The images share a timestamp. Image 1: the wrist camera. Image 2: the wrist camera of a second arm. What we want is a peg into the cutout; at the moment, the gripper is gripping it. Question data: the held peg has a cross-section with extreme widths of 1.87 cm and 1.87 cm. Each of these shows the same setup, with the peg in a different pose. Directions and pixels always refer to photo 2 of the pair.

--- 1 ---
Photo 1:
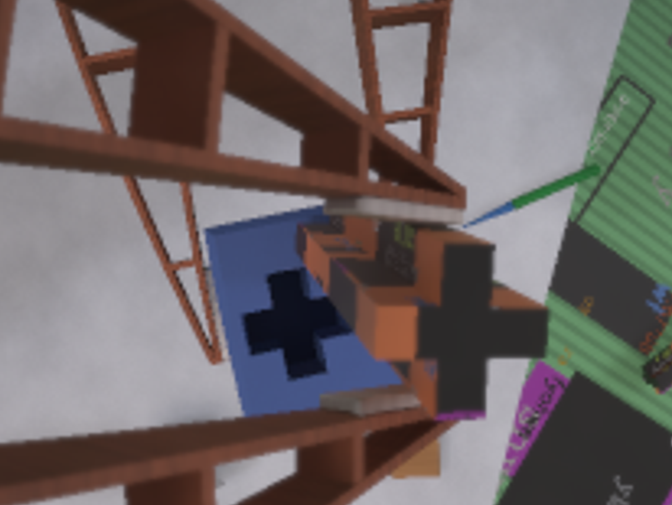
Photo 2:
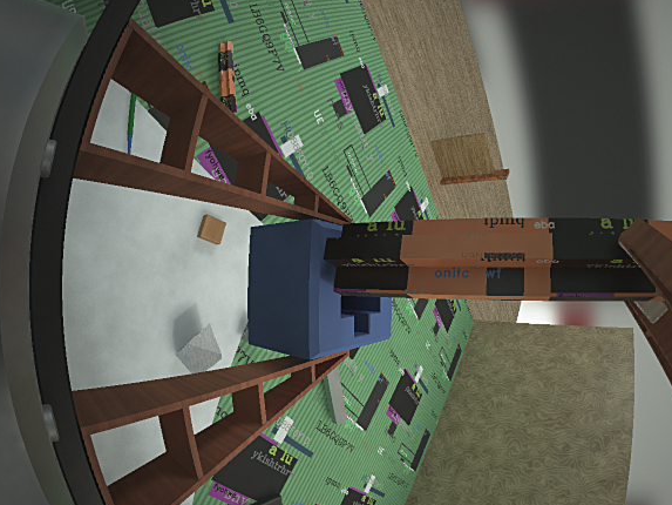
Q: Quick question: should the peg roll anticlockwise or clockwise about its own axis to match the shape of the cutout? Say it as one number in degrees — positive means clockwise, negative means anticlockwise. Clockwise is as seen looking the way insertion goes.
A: -13

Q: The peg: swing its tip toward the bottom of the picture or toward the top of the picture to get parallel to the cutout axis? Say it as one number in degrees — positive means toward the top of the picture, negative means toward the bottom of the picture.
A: 1

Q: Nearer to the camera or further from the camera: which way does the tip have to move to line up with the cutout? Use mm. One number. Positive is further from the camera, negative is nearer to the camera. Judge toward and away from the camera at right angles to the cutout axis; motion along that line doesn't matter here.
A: 14.8

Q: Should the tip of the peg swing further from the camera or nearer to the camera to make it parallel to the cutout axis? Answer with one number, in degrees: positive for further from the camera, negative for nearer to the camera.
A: 8
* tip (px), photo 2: (342, 259)

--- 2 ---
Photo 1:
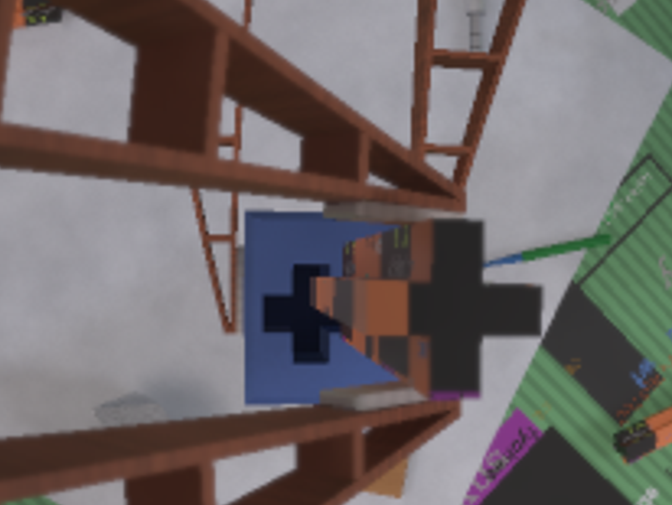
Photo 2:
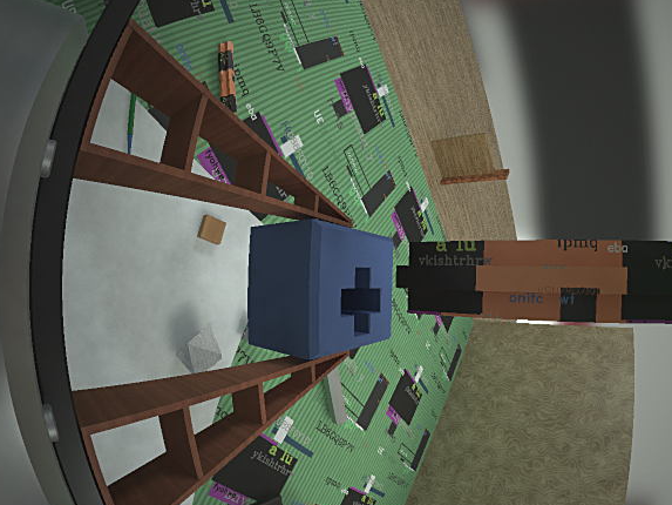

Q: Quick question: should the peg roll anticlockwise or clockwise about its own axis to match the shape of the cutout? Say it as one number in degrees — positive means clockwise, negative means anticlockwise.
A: -1

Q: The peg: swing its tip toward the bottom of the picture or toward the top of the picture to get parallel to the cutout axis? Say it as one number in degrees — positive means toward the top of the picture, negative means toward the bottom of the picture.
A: 0

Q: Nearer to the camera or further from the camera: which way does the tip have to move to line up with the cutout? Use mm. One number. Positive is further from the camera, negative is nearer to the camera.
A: 5.5

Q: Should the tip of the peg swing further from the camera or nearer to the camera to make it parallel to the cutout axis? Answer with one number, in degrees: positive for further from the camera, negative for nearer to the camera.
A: 0
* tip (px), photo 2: (412, 277)

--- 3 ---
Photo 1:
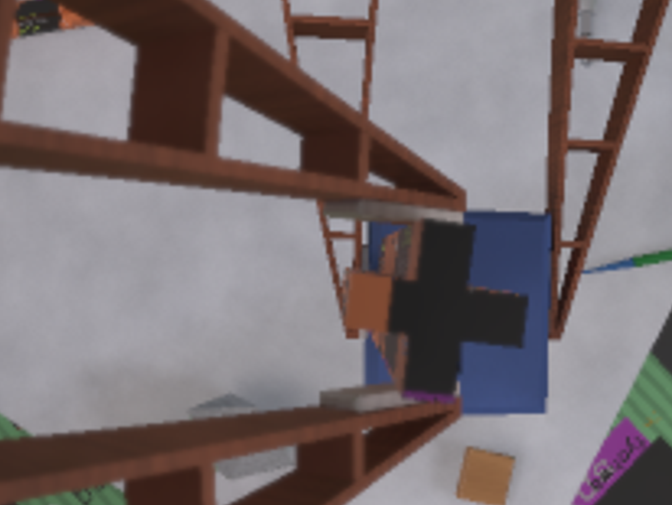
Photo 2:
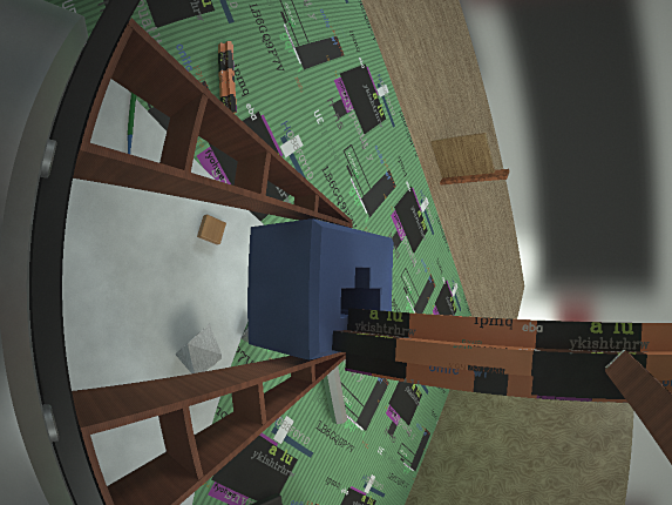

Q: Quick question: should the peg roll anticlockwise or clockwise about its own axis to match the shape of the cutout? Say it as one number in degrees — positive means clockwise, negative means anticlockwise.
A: -6

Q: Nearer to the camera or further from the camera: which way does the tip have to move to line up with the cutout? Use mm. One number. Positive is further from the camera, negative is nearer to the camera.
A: 4.2

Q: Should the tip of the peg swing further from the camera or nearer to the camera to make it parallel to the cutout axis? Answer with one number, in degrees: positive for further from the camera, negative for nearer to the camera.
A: 1
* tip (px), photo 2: (352, 339)

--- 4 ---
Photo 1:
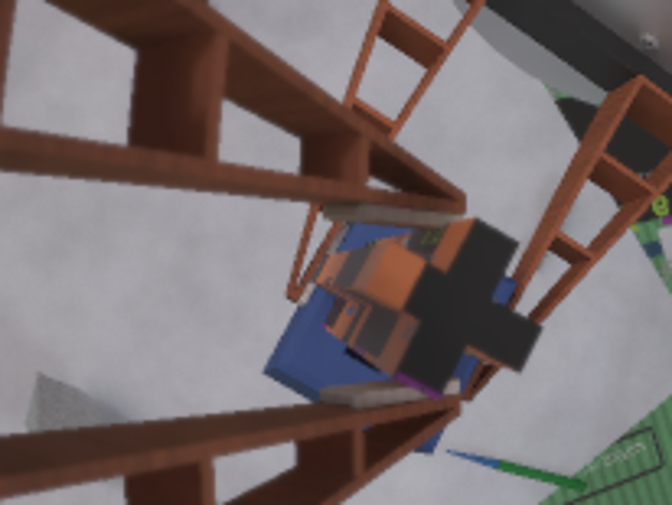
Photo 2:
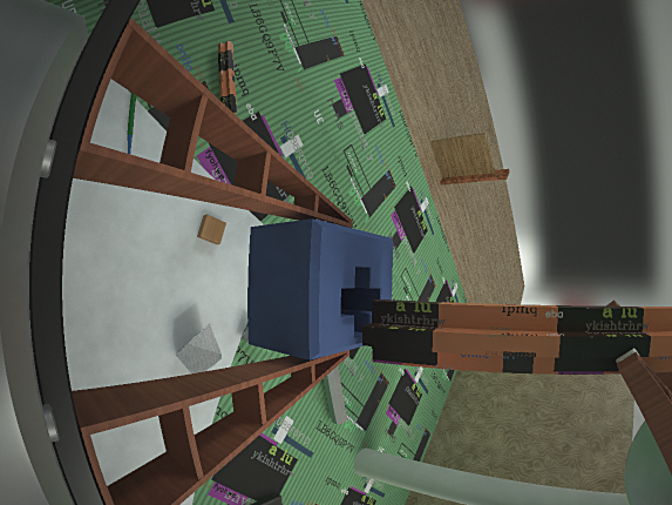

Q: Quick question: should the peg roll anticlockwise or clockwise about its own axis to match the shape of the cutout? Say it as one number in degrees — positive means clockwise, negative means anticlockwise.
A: 2

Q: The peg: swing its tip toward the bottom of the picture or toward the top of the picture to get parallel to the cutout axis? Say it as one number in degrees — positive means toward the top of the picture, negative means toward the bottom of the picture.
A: 1

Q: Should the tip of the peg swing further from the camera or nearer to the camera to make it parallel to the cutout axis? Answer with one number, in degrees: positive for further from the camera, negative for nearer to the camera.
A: 10
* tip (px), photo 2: (375, 330)

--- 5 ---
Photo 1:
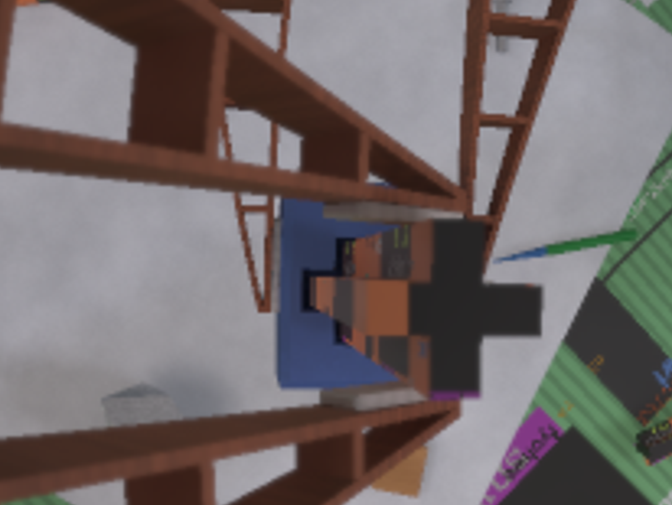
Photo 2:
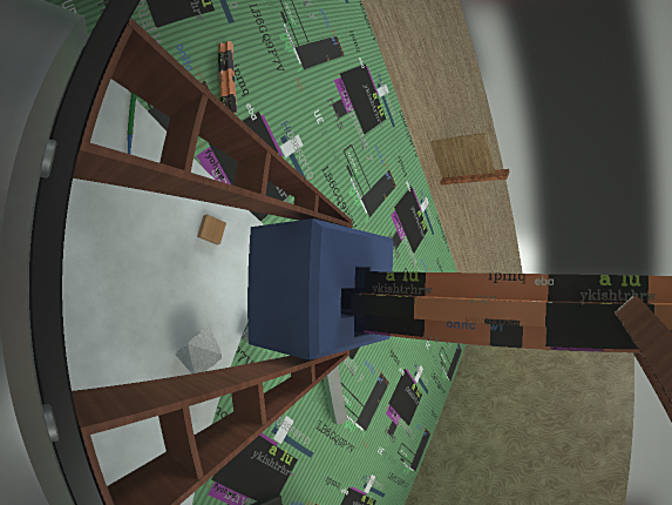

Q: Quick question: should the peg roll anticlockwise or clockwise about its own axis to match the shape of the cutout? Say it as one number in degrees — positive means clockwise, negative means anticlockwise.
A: 0

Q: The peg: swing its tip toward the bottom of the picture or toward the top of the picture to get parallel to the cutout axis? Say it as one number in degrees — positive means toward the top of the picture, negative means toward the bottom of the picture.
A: 0

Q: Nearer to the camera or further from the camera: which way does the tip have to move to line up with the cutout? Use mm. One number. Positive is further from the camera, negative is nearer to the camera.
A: 0.0

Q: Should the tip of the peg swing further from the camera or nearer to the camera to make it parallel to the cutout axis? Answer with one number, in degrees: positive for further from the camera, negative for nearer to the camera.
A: 0
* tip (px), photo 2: (369, 301)

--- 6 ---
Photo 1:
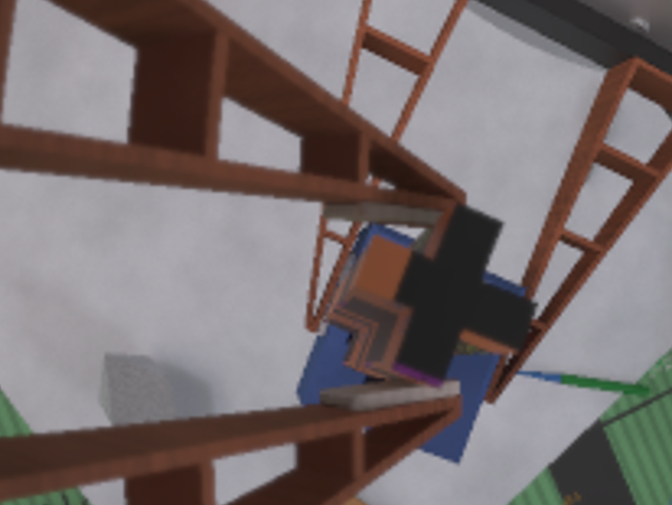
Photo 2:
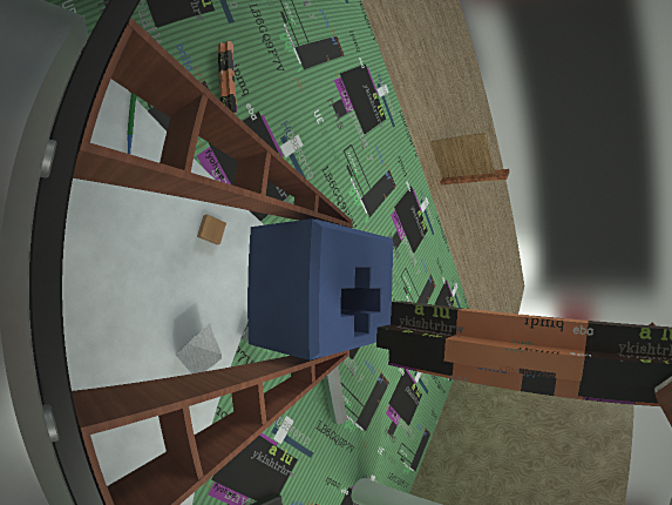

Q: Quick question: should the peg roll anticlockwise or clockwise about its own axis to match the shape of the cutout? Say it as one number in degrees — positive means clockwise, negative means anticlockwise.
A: 0

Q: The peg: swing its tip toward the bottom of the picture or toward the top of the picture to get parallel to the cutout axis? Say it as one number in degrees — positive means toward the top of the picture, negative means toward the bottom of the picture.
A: -3

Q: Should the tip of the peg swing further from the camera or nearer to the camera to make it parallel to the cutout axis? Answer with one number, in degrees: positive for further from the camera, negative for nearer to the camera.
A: -2
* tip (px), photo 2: (395, 332)
